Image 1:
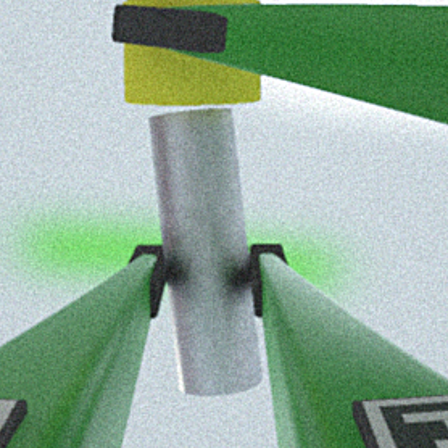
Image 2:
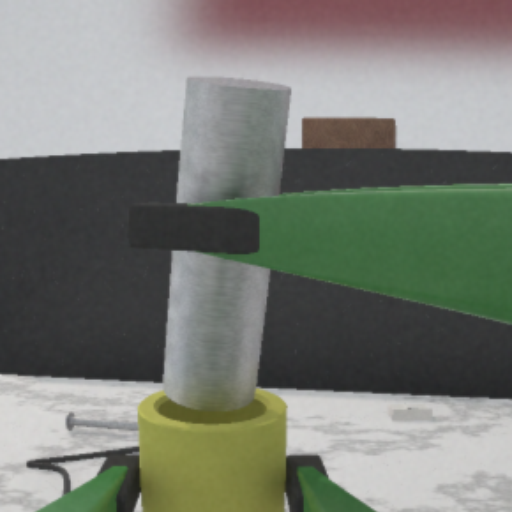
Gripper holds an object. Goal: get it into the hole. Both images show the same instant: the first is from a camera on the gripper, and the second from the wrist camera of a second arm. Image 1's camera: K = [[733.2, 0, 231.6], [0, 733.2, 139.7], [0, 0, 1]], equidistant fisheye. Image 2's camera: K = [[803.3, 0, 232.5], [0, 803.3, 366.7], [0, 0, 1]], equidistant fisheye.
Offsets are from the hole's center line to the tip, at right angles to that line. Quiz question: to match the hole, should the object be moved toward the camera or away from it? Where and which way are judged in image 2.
Toward it

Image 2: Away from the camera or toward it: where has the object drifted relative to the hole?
Away from it

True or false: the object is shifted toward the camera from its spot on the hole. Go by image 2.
False

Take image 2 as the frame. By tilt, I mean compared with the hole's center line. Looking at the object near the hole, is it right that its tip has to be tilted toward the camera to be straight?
Yes

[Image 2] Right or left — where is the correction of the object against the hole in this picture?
Right

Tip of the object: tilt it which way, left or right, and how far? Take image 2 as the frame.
5° to the right
